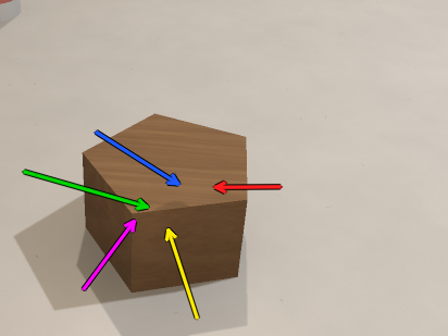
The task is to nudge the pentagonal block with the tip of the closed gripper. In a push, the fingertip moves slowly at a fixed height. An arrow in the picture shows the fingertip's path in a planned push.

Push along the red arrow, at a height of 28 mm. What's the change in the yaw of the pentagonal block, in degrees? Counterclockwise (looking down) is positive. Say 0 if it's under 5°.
0

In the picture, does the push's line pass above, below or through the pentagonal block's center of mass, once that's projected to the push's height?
Through it

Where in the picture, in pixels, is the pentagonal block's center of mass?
(171, 198)
